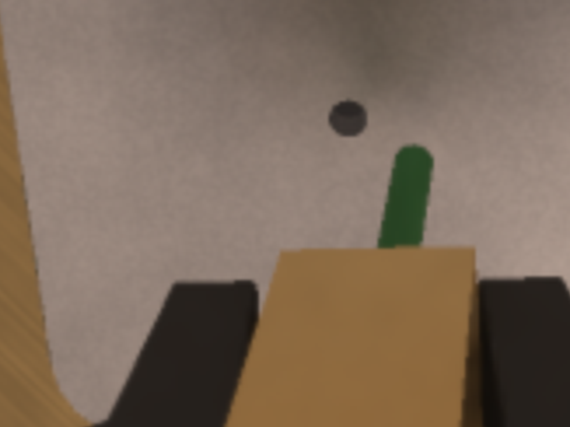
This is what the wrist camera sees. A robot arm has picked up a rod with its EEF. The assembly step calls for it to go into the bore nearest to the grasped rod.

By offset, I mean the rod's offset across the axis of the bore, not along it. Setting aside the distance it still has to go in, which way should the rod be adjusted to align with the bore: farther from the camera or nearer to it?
Nearer
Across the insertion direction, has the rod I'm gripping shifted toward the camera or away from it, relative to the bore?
It has shifted away from the camera.
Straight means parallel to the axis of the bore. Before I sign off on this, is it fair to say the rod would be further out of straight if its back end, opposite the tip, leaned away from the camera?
Yes
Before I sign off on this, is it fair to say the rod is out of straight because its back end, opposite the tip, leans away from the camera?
Yes
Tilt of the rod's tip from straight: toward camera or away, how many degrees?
Toward, 5°
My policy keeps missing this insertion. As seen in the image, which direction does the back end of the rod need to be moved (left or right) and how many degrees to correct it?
Right, 6 degrees
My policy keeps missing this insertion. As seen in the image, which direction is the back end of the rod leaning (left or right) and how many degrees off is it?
Left, 6 degrees
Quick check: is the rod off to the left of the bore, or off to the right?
It's off to the right.
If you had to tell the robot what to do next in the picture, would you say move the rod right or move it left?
I'd say move it left.
